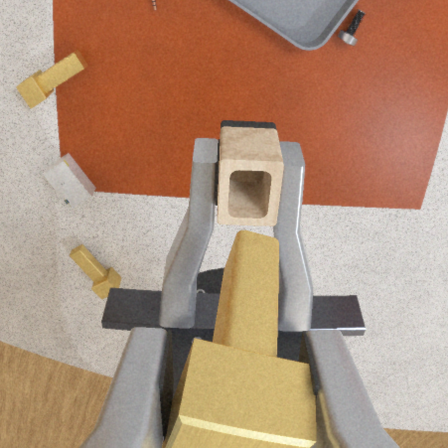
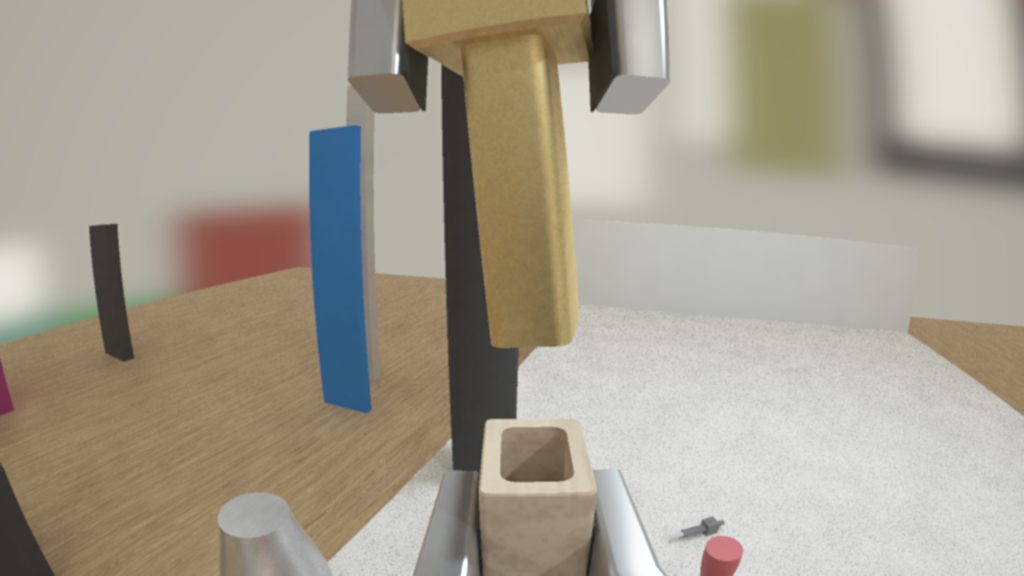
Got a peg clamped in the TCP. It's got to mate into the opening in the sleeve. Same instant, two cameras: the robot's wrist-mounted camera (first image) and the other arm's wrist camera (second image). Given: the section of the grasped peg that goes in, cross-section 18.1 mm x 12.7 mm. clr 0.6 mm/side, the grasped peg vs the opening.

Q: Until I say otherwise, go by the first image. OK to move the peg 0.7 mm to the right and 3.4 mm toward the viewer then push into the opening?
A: No. Tilt the peg's tail end 5° to the right and 3° away from the viewer, pivoting on its tip. Twist it 12° anticlockwise, as seen from its tail end. Then make that move, and guide it straight in.
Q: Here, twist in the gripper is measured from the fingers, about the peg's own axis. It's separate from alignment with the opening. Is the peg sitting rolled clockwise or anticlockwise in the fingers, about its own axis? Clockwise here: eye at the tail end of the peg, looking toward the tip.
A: clockwise
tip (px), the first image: [250, 257]
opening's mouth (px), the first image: [249, 195]
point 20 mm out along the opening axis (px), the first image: [251, 232]
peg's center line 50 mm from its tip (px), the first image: [236, 400]
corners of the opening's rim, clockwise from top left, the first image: [230, 169], [272, 171], [267, 218], [227, 217]
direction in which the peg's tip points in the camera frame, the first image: [0.11, -0.46, 0.88]
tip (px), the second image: [538, 328]
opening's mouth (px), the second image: [535, 452]
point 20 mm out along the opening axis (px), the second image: [537, 360]
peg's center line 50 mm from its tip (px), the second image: [509, 26]
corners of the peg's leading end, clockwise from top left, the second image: [512, 314], [580, 311], [571, 346], [487, 348]
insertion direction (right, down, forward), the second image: [0.00, 0.97, 0.26]
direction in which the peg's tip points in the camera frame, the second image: [0.10, 0.97, 0.22]
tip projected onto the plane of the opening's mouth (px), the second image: [535, 462]
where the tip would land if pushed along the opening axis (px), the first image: [247, 203]
